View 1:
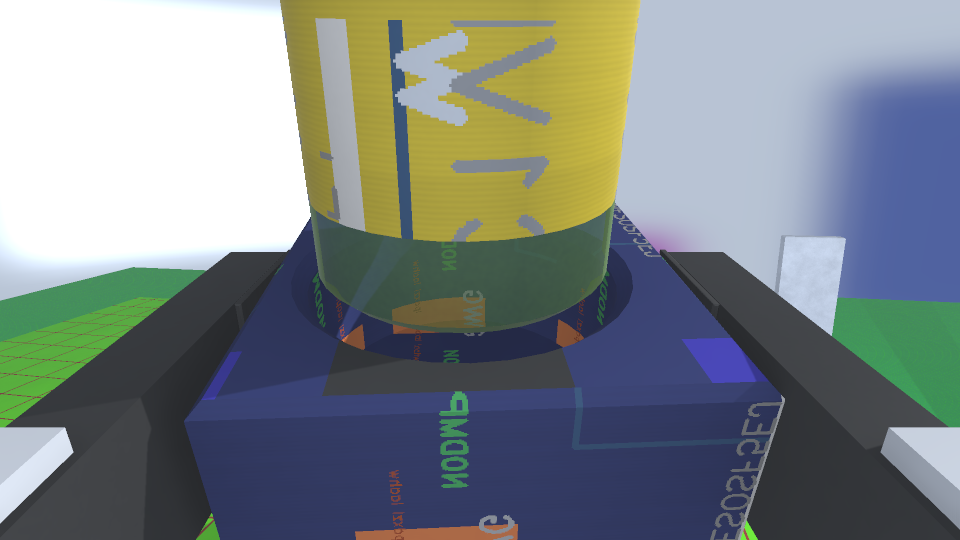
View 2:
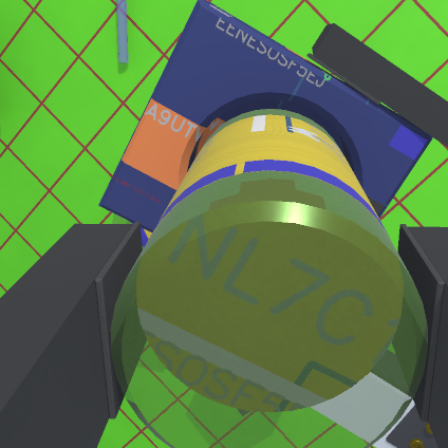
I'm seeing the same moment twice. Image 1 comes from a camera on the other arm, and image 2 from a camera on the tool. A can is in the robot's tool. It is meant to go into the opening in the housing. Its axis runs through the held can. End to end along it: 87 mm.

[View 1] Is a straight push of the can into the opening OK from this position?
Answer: Yes. It's lined up and straight, so push it straight in.
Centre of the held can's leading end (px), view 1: (463,264)
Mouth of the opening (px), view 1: (463,265)
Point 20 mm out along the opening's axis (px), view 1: (462,134)
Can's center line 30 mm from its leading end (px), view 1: (461,56)
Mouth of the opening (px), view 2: (270,186)
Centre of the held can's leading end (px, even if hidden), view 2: (270,186)
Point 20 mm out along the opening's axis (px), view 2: (270,208)
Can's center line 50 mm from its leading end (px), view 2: (269,255)
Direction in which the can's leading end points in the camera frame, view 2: [0.00, -0.34, 0.94]
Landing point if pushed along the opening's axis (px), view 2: (270,186)
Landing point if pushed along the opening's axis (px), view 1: (463,265)
